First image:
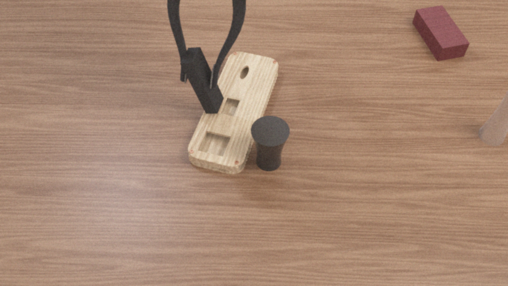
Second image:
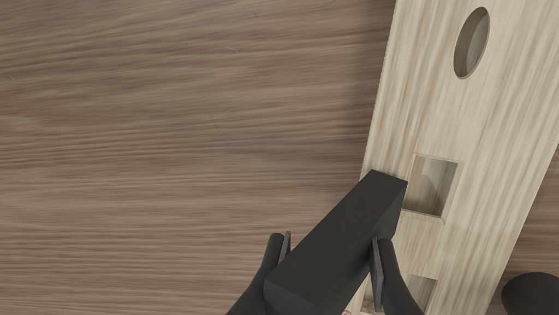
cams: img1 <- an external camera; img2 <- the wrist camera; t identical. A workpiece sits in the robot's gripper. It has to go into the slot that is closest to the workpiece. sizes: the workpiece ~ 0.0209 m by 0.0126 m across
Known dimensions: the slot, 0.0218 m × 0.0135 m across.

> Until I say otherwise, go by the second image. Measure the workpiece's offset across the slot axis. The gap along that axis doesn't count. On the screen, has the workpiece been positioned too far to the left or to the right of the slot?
It has been positioned too far to the left.
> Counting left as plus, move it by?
-14 mm
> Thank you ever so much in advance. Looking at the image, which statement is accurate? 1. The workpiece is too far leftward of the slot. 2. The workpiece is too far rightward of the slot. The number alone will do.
1
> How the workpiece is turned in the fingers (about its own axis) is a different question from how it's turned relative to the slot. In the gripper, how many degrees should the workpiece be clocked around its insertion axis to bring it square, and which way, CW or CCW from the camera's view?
7° CCW
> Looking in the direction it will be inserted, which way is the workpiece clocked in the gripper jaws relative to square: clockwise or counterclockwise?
Clockwise
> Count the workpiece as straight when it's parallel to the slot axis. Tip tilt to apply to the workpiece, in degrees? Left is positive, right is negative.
+17°
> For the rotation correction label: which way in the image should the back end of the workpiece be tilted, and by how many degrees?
Right, 17°
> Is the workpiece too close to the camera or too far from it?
Too far
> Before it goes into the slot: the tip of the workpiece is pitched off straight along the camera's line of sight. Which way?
Away from the lens
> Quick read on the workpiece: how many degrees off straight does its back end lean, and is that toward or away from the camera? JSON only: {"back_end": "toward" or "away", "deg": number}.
{"back_end": "toward", "deg": 4}
